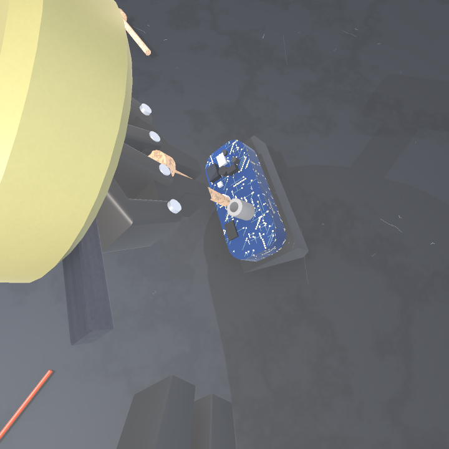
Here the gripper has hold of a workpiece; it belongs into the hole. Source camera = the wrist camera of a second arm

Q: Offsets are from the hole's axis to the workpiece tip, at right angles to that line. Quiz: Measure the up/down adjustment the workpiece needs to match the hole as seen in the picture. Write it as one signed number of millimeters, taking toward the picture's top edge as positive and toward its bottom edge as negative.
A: -1.1 mm
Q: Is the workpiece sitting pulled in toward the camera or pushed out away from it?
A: Pulled in toward the camera, 1.6 mm.
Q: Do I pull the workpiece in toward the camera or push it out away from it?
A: Push it out away from the camera, 1.6 mm.
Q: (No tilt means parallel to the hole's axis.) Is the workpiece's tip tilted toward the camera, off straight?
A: No.
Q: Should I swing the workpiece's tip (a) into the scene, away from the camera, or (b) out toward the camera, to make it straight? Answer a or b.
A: b
